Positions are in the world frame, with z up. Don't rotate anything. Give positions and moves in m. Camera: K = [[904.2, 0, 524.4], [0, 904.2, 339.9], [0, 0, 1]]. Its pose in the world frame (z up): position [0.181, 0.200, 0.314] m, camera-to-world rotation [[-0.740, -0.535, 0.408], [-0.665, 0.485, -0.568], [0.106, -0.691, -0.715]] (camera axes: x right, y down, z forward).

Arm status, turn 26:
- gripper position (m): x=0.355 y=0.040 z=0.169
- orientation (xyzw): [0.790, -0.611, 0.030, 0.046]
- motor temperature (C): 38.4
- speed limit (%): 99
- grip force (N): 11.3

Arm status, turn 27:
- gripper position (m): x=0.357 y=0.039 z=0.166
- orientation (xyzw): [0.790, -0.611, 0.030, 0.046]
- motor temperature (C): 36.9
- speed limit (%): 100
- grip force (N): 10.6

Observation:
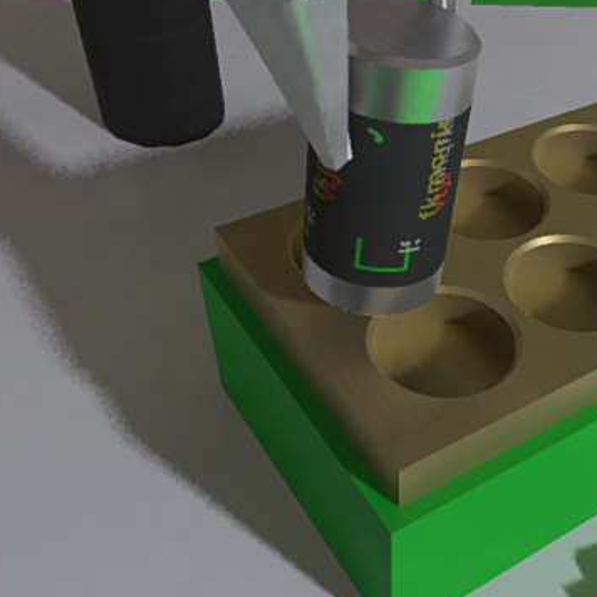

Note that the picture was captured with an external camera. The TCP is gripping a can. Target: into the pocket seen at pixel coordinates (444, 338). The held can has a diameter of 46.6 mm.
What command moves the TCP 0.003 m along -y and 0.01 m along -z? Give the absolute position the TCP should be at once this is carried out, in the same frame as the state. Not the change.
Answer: x=0.357 y=0.036 z=0.156
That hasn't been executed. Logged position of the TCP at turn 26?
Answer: x=0.355 y=0.040 z=0.169
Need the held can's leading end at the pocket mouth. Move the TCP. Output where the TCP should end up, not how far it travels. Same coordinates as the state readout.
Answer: x=0.327 y=0.033 z=0.154
